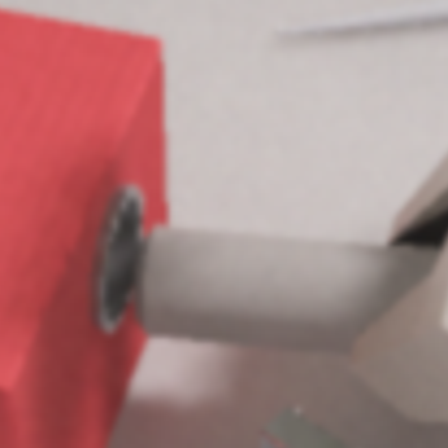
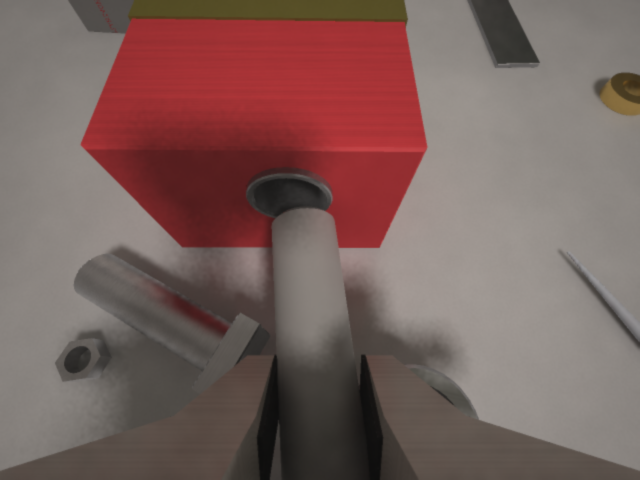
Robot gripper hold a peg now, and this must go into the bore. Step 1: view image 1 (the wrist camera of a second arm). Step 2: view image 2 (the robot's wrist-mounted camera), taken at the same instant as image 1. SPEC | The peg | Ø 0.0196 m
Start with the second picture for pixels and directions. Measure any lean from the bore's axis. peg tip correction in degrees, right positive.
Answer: 6
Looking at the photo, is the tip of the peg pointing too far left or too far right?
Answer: It's pointing too far left.
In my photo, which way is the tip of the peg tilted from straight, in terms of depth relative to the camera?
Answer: Away from the camera
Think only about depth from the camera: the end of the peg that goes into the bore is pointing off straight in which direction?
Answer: Away from the camera
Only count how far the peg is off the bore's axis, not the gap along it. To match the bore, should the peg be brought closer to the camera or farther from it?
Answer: Closer
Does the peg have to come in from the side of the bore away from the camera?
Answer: Yes
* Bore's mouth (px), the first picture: x=124, y=259
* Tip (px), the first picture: x=142, y=280
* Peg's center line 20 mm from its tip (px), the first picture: x=254, y=290
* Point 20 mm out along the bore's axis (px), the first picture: x=235, y=281
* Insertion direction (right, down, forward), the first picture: [-0.96, -0.22, 0.15]
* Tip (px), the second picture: x=302, y=220
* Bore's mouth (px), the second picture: x=289, y=200
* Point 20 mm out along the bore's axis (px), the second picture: x=286, y=265
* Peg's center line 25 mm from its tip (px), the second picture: x=310, y=297
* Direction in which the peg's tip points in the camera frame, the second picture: [-0.10, -0.89, 0.45]
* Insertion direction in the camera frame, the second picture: [0.00, -0.91, 0.41]
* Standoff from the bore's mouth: 2.0 mm
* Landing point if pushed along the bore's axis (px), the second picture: x=303, y=214
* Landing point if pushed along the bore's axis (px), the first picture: x=132, y=278
